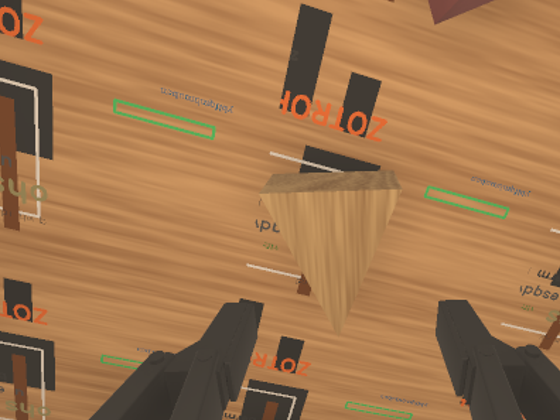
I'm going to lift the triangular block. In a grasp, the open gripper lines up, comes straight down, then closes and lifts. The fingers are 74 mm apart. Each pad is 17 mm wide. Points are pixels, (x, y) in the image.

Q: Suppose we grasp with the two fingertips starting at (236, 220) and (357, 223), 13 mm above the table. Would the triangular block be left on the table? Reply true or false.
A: true
